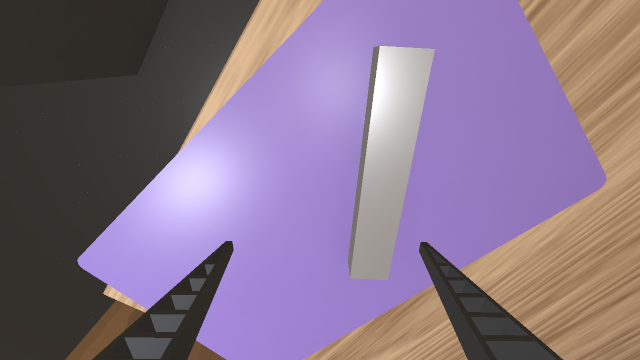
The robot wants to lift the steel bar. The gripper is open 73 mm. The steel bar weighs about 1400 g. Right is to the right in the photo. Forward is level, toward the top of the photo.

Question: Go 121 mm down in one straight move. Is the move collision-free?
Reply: No
